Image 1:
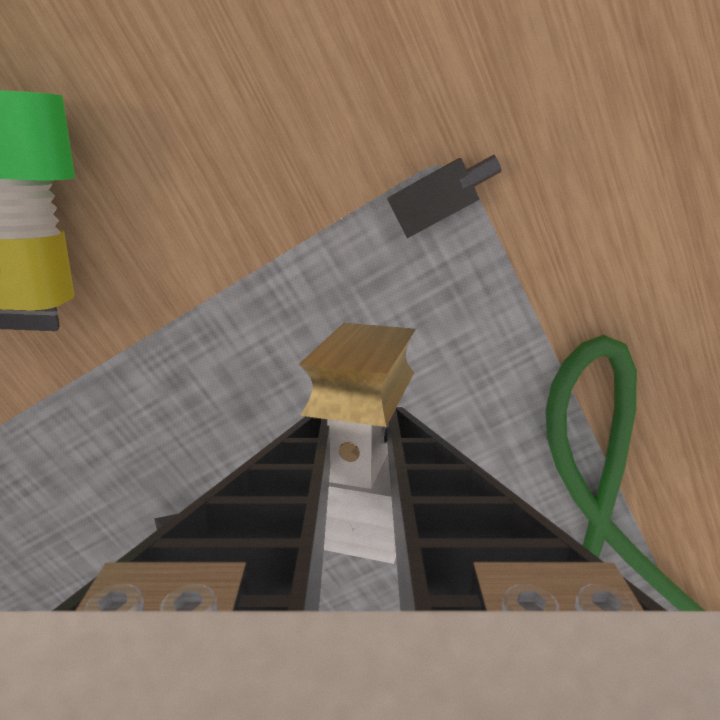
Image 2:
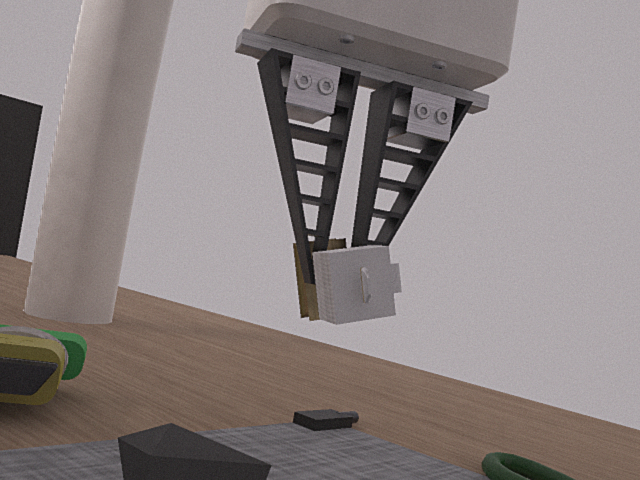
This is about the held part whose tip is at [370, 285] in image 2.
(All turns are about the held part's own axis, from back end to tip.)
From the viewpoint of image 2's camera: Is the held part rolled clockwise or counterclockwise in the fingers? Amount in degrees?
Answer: counterclockwise, 16°
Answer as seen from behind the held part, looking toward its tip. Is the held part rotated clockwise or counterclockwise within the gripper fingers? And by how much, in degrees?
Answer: clockwise, 16°
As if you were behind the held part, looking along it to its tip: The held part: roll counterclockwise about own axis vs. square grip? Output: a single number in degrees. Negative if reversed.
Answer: -16
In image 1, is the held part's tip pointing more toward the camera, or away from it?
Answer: away
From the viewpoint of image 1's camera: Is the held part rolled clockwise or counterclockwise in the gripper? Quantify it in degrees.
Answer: clockwise, 16°
